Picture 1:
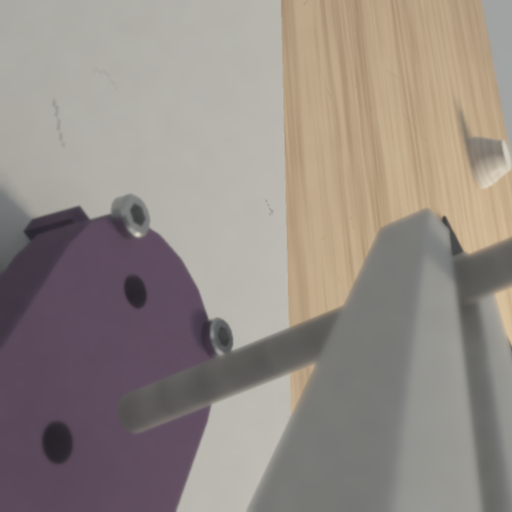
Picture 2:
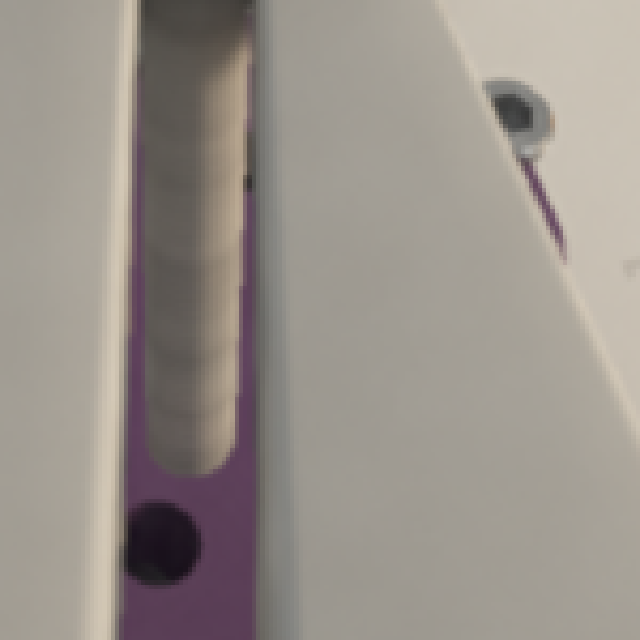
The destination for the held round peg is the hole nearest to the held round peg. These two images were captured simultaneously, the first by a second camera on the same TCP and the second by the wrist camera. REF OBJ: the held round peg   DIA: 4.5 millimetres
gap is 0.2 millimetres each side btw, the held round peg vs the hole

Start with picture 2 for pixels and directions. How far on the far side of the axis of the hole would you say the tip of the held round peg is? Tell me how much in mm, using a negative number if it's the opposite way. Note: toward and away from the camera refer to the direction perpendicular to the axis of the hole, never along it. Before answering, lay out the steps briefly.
Picture 2: tip at (190, 440), hole at (157, 543)
Picture 1: tip at (130, 414), hole at (57, 442)
Let g be the gap along the axis, d the offset away from picture 2's camera, and s the offset to the right in picture 2
s ≈ -0.5 mm
In picture 2 it looks 5.2 mm out along the axis: 0.46 g + 0.89 d = 5.2
In picture 1 it looks 7.3 mm out along the axis: 0.78 g + 0.53 d + 0.33 s = 7.3
Solving: g = 8.6 mm, d = 1.4 mm
So: +1.4
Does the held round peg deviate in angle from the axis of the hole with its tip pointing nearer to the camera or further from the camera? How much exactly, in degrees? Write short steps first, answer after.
Tip at (190, 440)
30 mm back along its center line: (194, 99)
If it were straight, that would be at (328, 103)
The difference has a component of 39.7 px nearer to the camera
At about 18.74 px/mm, that's 39.7 / 18.74 = 2.1 mm
Its tail end leans asin(2.1 / 30) = 4° that way, so its tip points further from the camera
So: 4° further
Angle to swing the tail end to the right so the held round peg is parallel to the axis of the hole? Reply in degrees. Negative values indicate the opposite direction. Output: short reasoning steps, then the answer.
Tip at (190, 440)
30 mm back along its center line: (194, 99)
If it were straight, that would be at (328, 103)
The difference has a component of 124.2 px to the left
At about 23.23 px/mm, that's 124.2 / 23.23 = 5.3 mm
Its tail end leans asin(5.3 / 30) = 10° that way, so its tip points to the right
So: +10
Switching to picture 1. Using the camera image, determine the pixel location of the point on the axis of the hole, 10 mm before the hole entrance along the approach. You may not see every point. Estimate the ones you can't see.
(137, 423)
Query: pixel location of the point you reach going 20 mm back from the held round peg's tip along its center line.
(274, 356)
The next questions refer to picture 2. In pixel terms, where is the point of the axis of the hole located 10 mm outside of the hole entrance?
(194, 454)
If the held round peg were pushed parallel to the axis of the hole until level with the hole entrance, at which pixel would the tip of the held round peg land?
(159, 516)
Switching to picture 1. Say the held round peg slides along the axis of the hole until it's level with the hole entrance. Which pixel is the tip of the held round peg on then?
(62, 430)
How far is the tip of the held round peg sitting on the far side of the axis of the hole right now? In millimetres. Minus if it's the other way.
+1.0
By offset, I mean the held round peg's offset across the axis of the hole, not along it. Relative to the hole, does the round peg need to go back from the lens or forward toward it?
Forward toward the lens, 1.0 mm.
